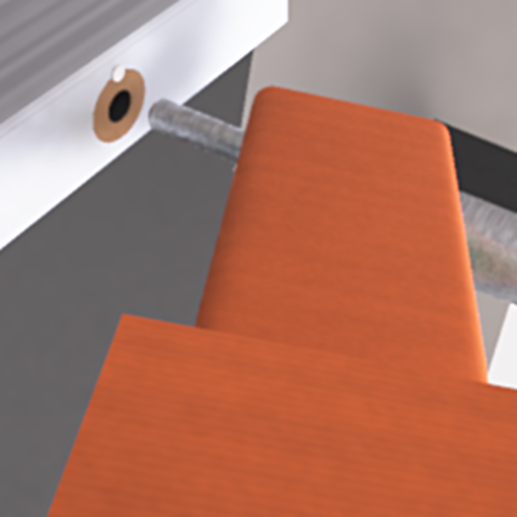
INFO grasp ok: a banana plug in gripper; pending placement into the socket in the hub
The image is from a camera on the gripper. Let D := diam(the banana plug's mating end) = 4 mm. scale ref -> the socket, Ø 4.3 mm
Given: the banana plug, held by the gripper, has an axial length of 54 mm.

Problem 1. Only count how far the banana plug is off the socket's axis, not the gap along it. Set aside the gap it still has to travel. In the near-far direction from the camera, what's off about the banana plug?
It's too far from the camera.
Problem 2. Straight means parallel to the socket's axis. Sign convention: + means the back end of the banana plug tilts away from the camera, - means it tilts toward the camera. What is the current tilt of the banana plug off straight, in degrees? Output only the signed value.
+4
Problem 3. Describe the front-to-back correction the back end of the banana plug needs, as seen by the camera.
Leaning toward the camera
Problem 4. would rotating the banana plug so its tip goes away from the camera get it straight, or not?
yes
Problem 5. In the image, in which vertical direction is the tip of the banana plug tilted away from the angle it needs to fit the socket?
Down
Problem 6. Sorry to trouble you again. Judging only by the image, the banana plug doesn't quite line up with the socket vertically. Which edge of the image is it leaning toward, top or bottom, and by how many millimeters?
Top, 1 mm
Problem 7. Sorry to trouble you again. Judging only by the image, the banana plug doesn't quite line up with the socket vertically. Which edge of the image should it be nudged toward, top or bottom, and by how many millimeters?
Bottom, 1 mm
